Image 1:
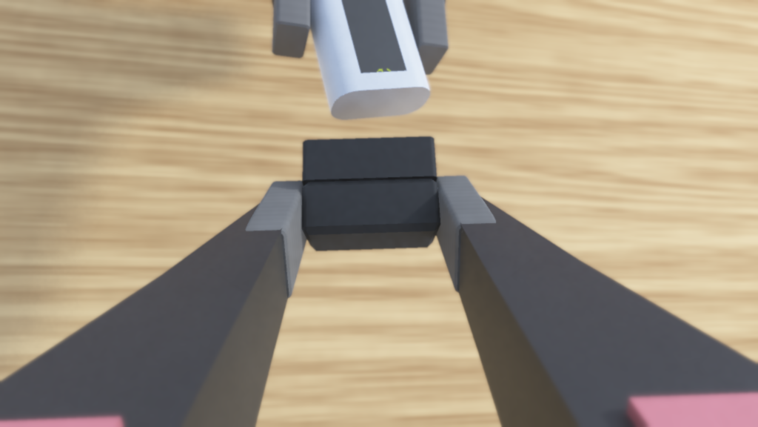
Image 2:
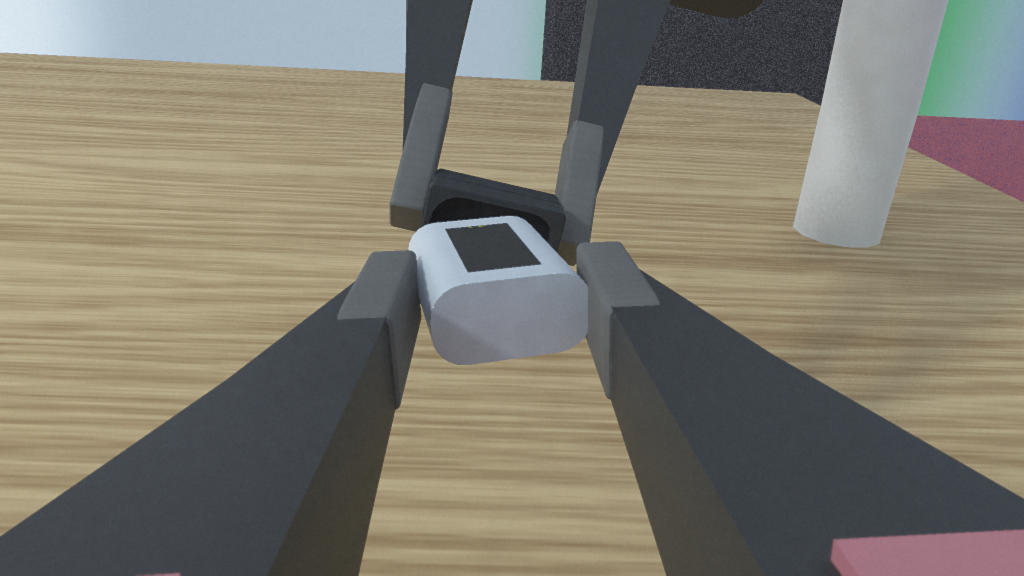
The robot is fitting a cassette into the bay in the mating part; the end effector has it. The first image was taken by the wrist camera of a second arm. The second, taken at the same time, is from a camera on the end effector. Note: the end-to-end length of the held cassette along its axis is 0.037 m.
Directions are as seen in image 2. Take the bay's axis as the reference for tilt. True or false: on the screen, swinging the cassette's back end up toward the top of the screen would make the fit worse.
False
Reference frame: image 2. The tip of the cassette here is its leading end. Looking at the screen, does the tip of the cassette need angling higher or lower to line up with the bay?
Lower
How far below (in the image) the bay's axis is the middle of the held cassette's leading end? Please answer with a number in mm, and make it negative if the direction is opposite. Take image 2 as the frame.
-1
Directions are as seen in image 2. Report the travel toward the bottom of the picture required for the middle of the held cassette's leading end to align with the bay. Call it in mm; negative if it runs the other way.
+1
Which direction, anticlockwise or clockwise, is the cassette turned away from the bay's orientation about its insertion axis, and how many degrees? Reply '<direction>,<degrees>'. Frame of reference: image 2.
anticlockwise,15.4
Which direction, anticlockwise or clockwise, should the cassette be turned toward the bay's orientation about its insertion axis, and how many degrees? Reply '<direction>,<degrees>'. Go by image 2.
clockwise,15.4
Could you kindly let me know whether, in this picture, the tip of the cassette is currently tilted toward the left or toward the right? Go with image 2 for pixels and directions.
The tip is tilted toward the left.
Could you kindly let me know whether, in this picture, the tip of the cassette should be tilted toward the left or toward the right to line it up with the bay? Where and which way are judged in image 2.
The tip should be tilted toward the right.
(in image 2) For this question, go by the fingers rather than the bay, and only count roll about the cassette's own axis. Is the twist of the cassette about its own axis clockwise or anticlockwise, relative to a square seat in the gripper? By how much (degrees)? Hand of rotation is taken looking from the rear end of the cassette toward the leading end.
Clockwise, 0.3°
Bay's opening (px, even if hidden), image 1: (369, 153)
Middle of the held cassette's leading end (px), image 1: (381, 103)
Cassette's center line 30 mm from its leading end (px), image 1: (356, 13)
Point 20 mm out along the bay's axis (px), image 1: (366, 86)
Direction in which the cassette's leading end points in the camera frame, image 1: [0.24, 0.93, -0.28]
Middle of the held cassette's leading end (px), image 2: (473, 252)
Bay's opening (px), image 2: (490, 239)
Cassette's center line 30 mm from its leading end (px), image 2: (504, 305)
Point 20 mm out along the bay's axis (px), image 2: (490, 264)
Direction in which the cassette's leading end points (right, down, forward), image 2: [-0.23, -0.36, 0.91]
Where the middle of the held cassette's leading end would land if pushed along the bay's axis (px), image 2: (474, 235)
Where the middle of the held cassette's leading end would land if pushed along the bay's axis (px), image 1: (383, 152)
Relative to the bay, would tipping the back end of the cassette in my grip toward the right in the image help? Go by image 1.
Yes
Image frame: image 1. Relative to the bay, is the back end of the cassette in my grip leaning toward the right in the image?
No
